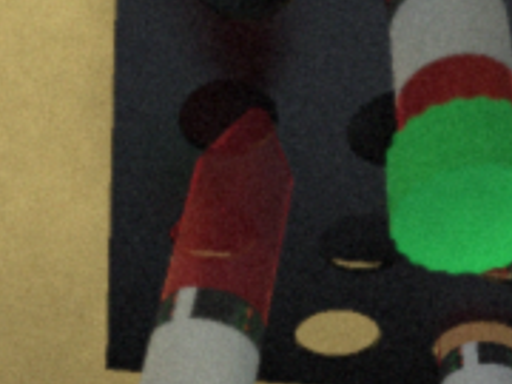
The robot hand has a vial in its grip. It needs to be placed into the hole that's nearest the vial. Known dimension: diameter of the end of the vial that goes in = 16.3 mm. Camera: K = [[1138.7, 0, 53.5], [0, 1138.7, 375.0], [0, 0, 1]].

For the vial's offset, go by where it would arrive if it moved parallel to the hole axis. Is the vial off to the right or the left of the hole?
It's off to the right.
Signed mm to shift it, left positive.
5 mm
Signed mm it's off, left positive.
-5 mm
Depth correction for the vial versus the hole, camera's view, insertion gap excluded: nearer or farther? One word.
farther
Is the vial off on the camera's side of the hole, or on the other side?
the camera's side
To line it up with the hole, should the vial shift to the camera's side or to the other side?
the other side
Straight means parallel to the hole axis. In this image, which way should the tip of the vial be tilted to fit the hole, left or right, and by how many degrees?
Left, 8 degrees
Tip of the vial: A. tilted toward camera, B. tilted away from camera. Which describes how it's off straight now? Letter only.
A
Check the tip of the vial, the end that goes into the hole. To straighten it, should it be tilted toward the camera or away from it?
Away from it
